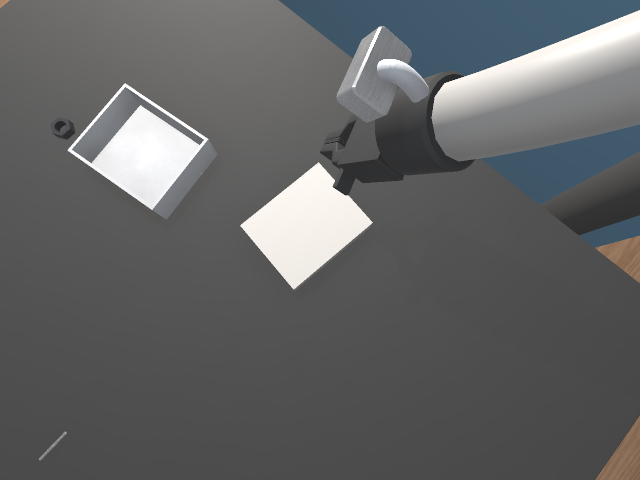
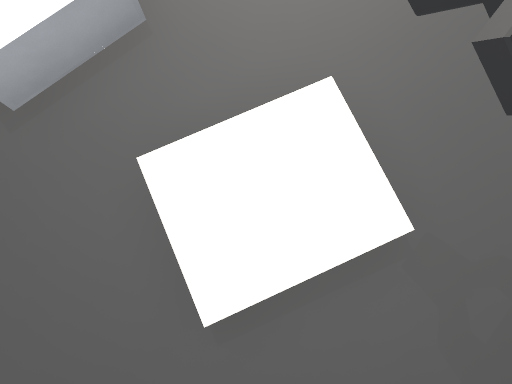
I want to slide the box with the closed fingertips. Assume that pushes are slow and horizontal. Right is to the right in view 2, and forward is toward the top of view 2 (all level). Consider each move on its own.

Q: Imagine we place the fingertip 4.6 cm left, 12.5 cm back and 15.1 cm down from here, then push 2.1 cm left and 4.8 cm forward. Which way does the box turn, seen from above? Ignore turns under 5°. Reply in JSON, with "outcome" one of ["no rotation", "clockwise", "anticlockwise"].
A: {"outcome": "clockwise"}

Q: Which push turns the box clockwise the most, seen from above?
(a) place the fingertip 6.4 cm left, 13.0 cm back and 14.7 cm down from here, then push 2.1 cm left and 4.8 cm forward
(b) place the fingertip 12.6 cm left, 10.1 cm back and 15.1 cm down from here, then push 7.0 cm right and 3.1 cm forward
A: (a)

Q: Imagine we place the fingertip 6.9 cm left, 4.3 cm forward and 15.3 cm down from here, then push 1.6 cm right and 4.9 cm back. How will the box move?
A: It slides along with almost no turn.
